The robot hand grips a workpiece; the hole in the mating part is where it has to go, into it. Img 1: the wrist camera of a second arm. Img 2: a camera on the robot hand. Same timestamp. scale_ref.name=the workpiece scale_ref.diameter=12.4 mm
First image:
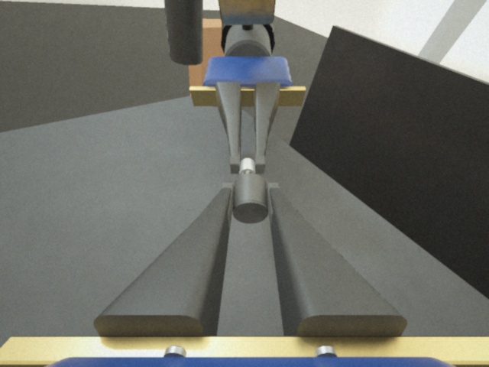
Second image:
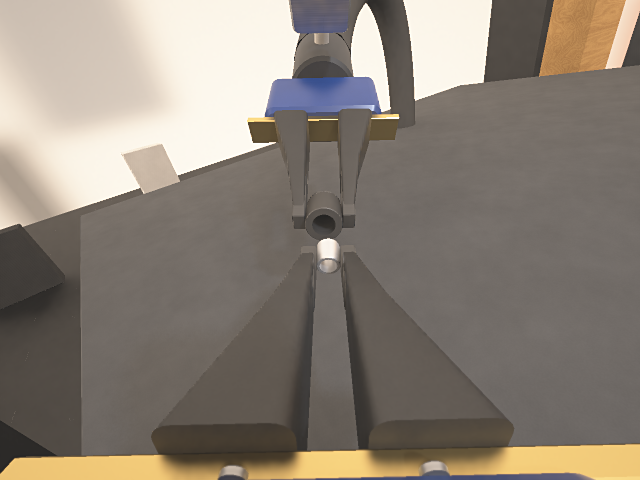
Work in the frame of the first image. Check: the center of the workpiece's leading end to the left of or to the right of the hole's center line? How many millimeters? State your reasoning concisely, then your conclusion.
Leading end at (247, 175), hole at (250, 184)
Gap along the axis ≈ 15.5 mm
Pushed straight in, it lands at (247, 189)
Its miss has a component of 3.0 px to the left
Scale that way ≈ 1.39 px/mm
Offset = 3.0 / 1.39 = 2.2 mm
So: Left, 2.2 mm
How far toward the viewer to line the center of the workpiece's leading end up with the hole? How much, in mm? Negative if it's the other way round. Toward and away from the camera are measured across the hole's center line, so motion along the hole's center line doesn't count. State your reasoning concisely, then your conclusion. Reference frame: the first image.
The first image: leading end at (247, 175), hole at (250, 184)
The second image: leading end at (328, 247), hole at (323, 225)
Let g be the gap along the axis, d the offset away from the first image's camera, and s the offset to the right in the first image
s ≈ -2.2 mm
In the first image it looks 7.3 mm out along the axis: 0.72 g - 0.7 d - 0.01 s = 7.3
In the second image it looks 12.3 mm out along the axis: 0.49 g + 0.87 d + 0.04 s = 12.3
Solving: g = 15.5 mm, d = 5.5 mm
So: 5.5
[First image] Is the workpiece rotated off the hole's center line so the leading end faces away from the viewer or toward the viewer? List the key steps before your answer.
Leading end at (247, 175)
10 mm back along its center line: (247, 167)
If it were straight, that would be at (247, 166)
The difference has a component of 1.0 px away from the viewer
At about 0.93 px/mm, that's 1.0 / 0.93 = 1.1 mm
Its back end leans asin(1.1 / 10) = 6° that way, so its leading end points toward the viewer
So: Toward
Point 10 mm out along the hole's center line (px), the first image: (250, 174)
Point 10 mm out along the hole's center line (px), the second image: (323, 233)
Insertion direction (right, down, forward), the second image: [-0.01, -0.56, 0.83]
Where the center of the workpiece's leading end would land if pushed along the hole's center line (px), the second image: (327, 233)
